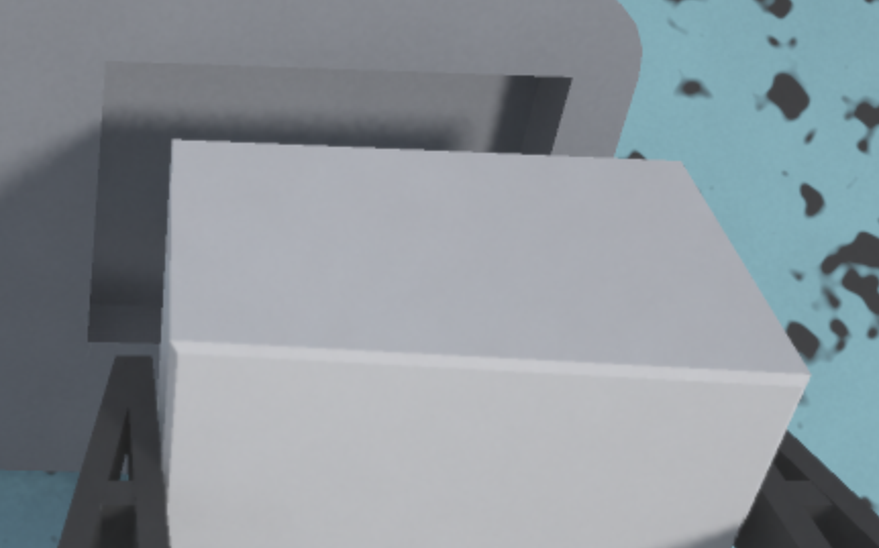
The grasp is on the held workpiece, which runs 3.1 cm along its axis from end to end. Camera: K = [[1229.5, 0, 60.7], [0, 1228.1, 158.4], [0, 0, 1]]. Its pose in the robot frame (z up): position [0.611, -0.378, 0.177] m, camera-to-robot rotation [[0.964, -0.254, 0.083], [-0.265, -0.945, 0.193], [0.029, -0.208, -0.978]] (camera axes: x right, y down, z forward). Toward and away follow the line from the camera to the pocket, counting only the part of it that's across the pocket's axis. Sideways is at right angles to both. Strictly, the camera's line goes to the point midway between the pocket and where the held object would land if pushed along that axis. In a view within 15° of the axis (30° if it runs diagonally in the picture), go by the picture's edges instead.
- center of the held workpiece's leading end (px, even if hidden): (394, 291)
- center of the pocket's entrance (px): (314, 218)
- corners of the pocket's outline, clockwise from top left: (105, 61), (572, 77), (494, 353), (87, 341)
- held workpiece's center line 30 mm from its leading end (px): (442, 510)
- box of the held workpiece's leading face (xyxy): [163, 141, 669, 423]
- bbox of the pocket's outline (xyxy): [87, 61, 572, 353]
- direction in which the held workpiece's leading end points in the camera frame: [0.08, -0.55, 0.83]
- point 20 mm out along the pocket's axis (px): (349, 326)
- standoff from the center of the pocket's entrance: 12.0 mm
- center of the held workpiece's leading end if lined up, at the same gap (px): (334, 279)
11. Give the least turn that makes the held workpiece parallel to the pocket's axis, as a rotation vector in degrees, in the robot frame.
[-2, 4, 3]
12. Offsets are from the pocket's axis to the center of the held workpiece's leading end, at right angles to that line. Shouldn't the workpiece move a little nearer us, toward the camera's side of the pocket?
Yes
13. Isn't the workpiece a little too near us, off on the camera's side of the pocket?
No
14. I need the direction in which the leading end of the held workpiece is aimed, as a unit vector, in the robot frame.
[0.29, 0.66, -0.69]
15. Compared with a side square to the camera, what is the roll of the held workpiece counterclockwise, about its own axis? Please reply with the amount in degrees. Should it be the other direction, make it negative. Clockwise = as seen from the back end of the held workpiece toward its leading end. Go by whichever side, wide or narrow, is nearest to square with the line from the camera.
-17.7
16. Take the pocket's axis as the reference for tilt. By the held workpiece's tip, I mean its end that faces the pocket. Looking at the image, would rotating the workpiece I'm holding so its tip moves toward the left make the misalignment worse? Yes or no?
No
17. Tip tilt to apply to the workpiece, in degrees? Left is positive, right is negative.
+5.5°
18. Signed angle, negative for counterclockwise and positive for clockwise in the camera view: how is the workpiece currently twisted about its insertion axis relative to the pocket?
-2.3°
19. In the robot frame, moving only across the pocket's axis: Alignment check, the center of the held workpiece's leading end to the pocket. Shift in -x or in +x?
-x
